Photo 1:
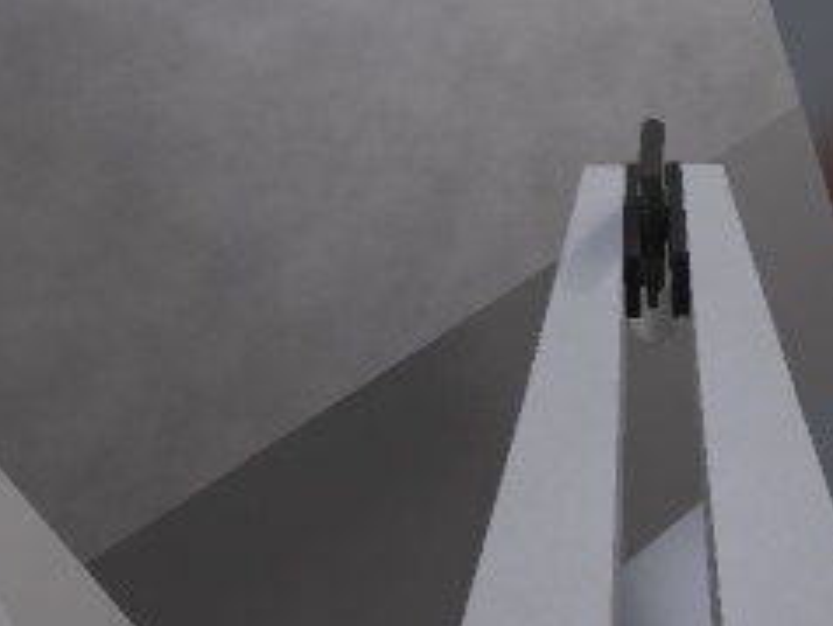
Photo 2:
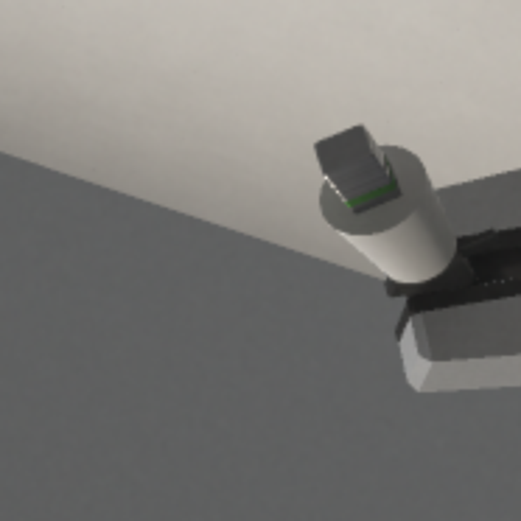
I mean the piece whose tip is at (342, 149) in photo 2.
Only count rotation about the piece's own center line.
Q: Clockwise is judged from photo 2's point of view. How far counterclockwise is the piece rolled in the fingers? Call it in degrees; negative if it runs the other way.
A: 5.5

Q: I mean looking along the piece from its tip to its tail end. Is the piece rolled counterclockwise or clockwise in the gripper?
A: Counterclockwise
